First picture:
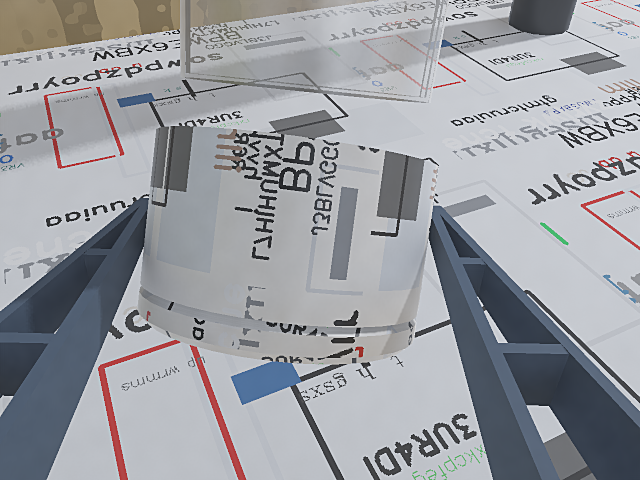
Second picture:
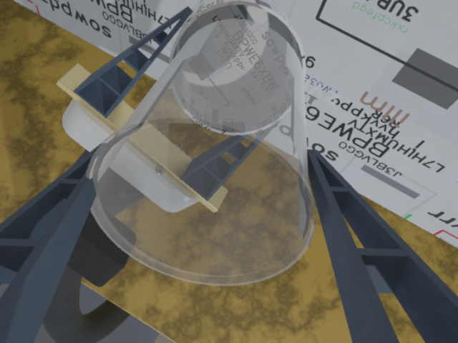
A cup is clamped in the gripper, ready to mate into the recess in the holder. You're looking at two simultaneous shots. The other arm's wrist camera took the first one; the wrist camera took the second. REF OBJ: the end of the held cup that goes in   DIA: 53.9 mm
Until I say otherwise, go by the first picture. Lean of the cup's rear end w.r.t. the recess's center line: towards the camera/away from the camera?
Towards
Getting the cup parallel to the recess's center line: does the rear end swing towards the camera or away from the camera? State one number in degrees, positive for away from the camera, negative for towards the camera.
+12
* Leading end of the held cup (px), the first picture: (306, 89)
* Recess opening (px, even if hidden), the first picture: (299, 151)
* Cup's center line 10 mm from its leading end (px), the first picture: (310, 41)
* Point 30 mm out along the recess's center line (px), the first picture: (316, 13)
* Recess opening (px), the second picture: (237, 74)
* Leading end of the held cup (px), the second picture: (238, 84)
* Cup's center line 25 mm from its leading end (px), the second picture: (228, 116)
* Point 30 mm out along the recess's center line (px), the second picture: (238, 100)
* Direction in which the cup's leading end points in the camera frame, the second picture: [0.16, -0.63, 0.76]
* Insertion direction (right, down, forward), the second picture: [0.00, -0.54, 0.84]
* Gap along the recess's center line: 13.6 mm
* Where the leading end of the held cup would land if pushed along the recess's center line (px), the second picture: (237, 74)
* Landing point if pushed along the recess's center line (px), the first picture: (298, 151)
